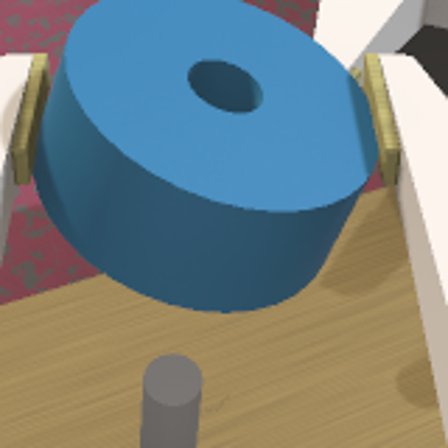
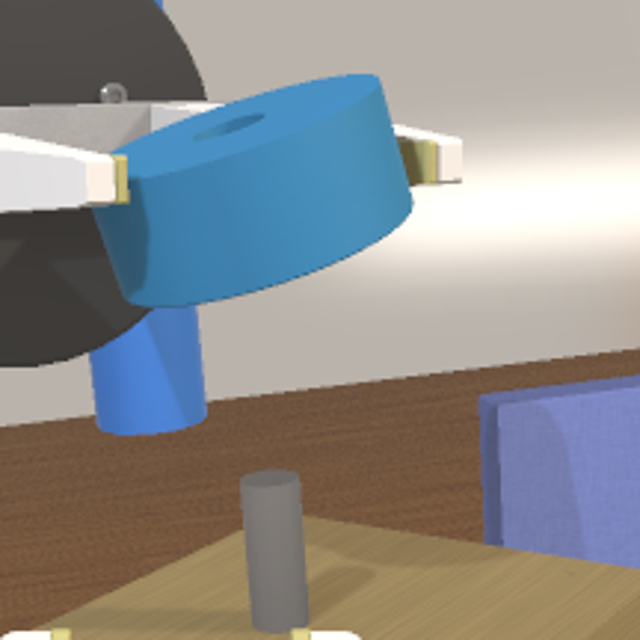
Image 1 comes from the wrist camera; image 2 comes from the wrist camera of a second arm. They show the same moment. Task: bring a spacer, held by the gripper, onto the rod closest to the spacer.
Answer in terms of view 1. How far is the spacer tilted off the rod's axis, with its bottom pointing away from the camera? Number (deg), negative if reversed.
-0.8
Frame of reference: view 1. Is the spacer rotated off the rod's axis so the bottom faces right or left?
left
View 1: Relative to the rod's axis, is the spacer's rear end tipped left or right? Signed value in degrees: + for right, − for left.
+14.4
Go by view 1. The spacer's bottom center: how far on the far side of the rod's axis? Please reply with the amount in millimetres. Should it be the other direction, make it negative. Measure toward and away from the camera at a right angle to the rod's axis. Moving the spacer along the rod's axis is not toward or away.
+3.8
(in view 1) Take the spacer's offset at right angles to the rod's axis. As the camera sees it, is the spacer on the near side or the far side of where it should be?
the far side
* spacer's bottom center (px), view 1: (184, 183)
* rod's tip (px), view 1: (173, 379)
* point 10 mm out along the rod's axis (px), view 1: (176, 328)
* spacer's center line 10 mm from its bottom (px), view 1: (209, 123)
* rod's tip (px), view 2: (269, 478)
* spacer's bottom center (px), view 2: (266, 247)
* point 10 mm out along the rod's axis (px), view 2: (263, 406)
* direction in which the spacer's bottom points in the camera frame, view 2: [0.31, 0.89, 0.33]
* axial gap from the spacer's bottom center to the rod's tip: 31.5 mm
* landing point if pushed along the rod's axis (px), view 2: (284, 484)
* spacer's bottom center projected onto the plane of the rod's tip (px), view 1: (172, 354)
